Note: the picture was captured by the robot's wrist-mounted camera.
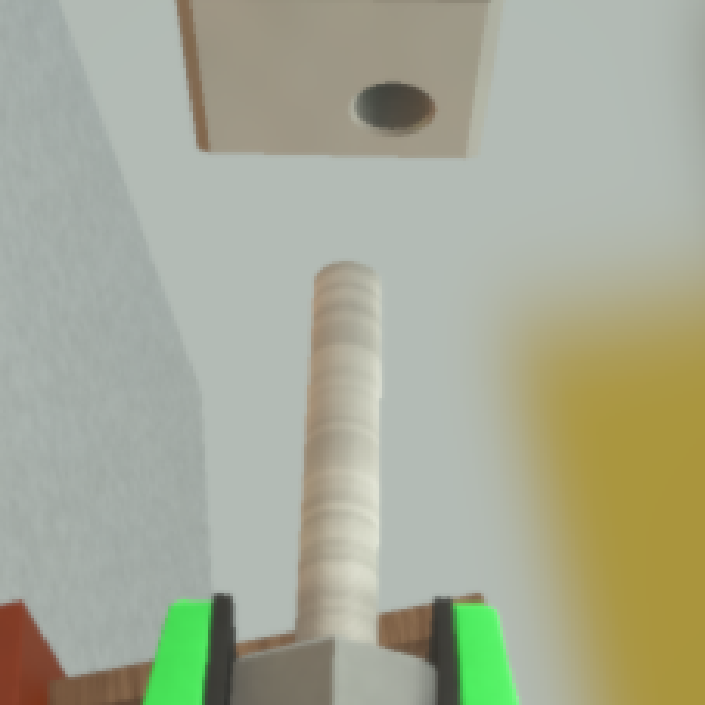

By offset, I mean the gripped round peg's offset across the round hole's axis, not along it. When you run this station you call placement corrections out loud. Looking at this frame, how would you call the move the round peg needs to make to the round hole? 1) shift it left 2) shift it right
2
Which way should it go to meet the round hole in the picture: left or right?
Right
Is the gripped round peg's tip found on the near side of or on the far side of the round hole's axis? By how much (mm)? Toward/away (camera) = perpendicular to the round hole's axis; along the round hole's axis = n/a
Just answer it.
near side, 2.1 mm
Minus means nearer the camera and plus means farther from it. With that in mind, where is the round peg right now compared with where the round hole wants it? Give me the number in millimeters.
-2.1 mm
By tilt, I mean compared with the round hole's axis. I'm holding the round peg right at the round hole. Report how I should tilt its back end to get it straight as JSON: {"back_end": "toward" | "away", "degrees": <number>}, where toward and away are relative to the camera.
{"back_end": "away", "degrees": 11}
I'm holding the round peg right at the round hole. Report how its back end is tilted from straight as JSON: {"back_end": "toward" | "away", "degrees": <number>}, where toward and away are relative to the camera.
{"back_end": "toward", "degrees": 11}
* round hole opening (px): [392, 110]
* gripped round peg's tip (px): [347, 280]
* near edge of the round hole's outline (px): [393, 86]
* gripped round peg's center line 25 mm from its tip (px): [336, 623]
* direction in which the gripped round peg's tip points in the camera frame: [0.02, -0.77, 0.64]
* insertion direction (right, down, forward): [0.02, -0.87, 0.49]
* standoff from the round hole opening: 15.9 mm
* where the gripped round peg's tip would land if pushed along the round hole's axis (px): [351, 92]
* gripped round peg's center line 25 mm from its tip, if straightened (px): [339, 655]
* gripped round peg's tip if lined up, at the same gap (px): [391, 296]
